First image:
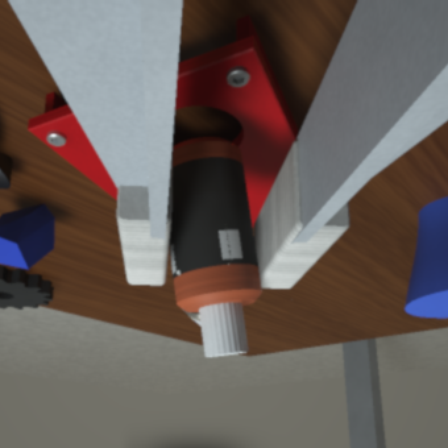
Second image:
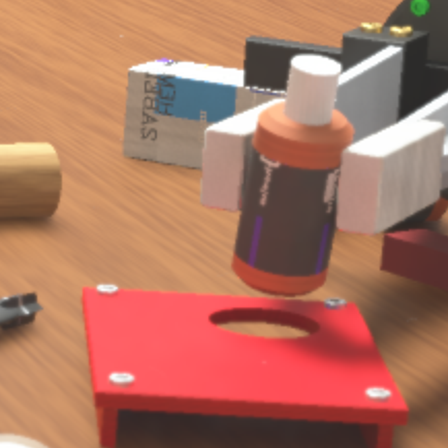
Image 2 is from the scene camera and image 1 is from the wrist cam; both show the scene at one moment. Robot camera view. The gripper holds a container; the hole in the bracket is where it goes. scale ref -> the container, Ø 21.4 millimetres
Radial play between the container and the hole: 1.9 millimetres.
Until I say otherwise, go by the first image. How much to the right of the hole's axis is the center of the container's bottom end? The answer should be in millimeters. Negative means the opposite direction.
0.4
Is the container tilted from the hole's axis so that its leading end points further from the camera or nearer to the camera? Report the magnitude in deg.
9 degrees nearer
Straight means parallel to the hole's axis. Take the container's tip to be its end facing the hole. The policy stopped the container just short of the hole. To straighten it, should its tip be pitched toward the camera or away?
Its tip should be pitched away from the camera.
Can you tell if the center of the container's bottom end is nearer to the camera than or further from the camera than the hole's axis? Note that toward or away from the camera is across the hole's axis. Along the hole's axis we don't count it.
Nearer
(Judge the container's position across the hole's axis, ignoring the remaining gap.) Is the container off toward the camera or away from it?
toward
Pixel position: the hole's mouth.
(197, 136)
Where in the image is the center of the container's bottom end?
(198, 153)
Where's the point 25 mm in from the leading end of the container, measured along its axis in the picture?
(212, 247)
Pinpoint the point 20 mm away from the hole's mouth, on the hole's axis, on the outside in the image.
(197, 203)
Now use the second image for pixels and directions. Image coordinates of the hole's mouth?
(264, 322)
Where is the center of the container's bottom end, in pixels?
(277, 279)
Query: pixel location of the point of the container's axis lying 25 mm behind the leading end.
(295, 178)
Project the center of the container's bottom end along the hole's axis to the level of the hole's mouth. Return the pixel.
(273, 317)
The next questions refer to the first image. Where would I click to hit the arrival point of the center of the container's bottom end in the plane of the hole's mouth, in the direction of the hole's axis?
(199, 124)
